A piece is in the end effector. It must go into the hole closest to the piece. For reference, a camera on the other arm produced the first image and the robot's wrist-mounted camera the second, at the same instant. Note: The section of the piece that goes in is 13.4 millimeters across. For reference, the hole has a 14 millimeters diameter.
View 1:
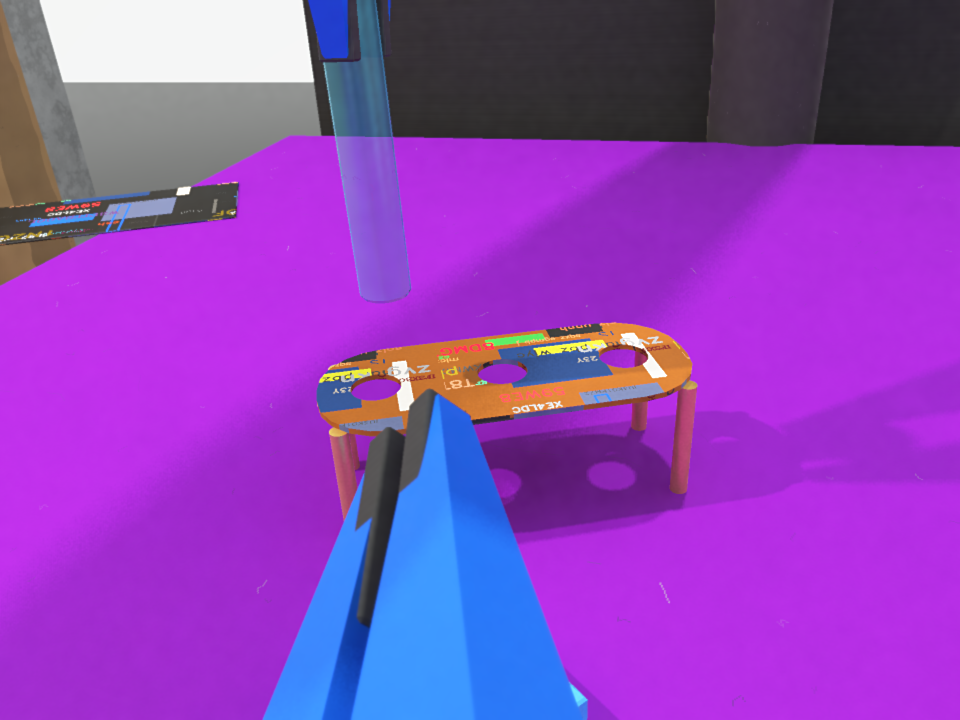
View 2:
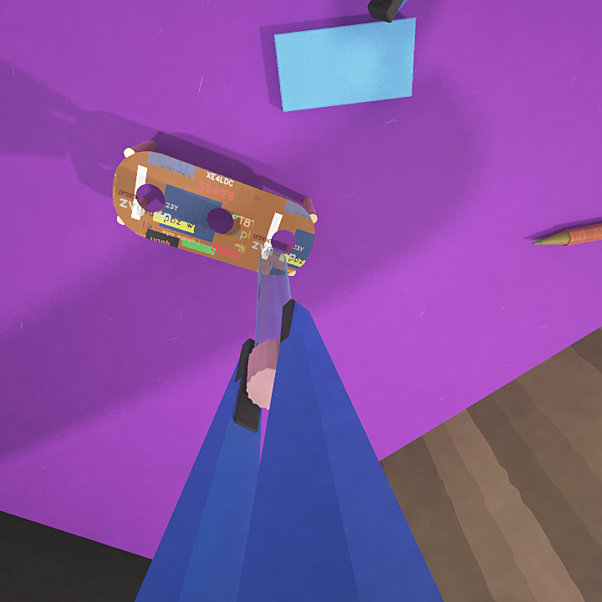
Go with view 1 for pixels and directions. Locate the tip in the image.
(386, 293)
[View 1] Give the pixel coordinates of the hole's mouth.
(376, 387)
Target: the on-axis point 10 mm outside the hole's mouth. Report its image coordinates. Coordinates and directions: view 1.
(371, 355)
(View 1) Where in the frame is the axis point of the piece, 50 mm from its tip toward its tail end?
(358, 94)
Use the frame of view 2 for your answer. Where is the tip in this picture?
(272, 261)
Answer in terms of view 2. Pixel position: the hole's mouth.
(283, 242)
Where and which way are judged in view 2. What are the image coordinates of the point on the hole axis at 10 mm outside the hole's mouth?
(283, 249)
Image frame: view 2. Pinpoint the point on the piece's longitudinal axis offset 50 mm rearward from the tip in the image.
(274, 321)
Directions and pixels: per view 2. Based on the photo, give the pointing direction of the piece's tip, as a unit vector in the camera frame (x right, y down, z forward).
[-0.09, -0.52, 0.85]
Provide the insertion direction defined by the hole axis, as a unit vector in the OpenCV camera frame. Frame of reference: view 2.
[-0.07, -0.51, 0.86]
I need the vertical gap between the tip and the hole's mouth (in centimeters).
2.66 cm
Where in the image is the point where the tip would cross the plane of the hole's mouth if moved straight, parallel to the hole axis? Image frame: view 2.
(272, 241)
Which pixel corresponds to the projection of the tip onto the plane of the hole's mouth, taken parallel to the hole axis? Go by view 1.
(396, 381)
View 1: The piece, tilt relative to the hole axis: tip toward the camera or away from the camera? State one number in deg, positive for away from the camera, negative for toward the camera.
0
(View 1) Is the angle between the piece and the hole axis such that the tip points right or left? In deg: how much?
Right, 1°
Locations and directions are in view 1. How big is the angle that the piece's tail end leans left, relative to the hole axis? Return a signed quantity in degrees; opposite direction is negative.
+1
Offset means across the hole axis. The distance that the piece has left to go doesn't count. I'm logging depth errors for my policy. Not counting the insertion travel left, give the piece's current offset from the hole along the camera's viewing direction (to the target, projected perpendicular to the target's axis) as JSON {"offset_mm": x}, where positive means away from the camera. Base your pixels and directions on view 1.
{"offset_mm": 1.5}
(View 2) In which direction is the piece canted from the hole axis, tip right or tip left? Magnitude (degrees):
Left, 1°
